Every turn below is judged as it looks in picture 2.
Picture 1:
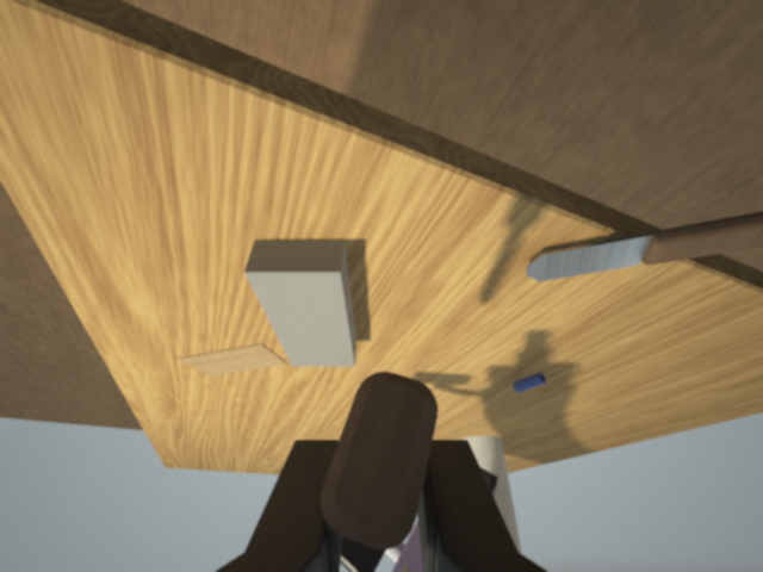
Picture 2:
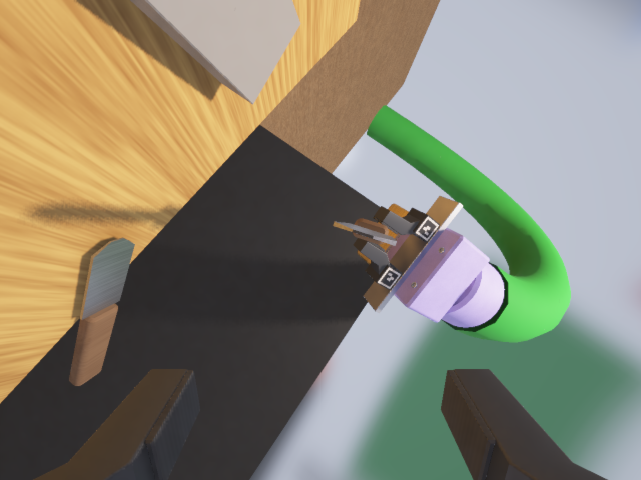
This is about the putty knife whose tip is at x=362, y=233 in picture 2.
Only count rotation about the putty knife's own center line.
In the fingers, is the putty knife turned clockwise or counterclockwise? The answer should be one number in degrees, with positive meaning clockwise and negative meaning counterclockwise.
-17.6
